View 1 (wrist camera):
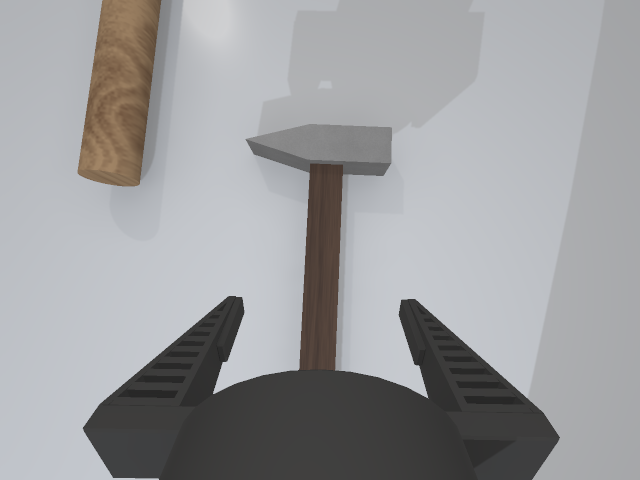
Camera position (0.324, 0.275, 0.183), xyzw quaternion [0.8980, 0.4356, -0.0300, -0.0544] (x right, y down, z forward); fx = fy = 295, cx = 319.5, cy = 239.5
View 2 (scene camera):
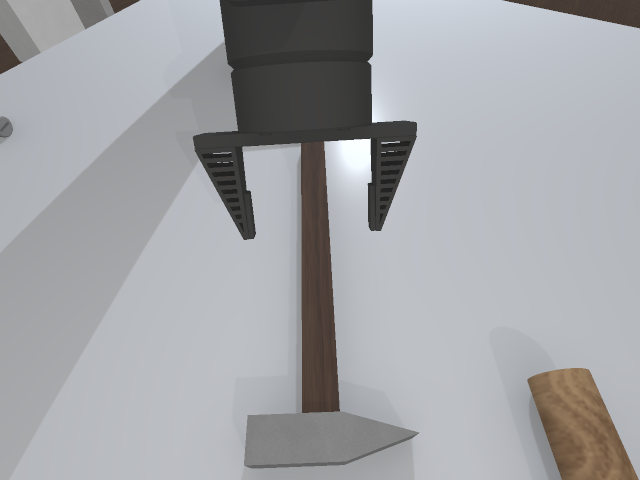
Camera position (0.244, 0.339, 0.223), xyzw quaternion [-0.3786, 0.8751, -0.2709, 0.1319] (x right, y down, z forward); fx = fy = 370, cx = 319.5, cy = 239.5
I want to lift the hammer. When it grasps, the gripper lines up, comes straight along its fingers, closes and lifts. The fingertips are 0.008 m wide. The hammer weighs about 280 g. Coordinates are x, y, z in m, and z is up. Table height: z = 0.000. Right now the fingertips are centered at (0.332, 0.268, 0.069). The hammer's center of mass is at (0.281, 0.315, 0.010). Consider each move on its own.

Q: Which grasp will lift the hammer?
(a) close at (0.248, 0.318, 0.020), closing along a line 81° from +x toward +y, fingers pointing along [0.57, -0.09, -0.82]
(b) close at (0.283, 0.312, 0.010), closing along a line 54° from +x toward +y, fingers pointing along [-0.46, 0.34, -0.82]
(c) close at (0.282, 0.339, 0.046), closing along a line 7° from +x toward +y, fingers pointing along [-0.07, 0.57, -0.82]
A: (b)
